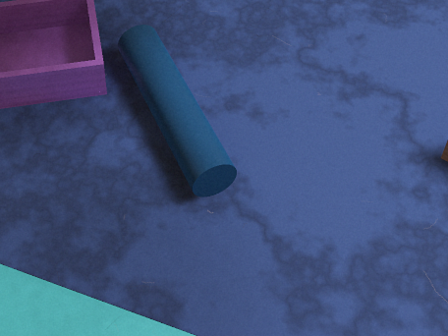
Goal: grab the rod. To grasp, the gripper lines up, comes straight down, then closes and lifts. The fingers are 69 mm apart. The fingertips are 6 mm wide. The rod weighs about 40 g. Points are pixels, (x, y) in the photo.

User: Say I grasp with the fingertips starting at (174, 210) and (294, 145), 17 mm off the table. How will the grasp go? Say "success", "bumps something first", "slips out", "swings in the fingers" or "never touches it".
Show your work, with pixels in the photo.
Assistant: Way in: clear.
Between the pads: nothing. They close 2 mm to the side of it.
Answer: never touches it
